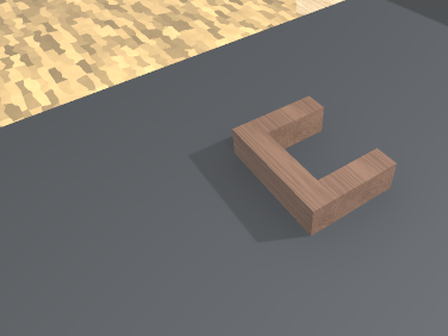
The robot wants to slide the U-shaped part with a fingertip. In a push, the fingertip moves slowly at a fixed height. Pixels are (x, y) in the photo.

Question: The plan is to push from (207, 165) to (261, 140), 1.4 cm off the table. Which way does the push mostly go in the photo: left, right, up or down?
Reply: right

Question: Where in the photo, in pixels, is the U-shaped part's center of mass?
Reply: (301, 162)

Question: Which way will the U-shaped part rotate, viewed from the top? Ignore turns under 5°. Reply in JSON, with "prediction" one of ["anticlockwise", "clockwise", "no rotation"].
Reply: {"prediction": "clockwise"}
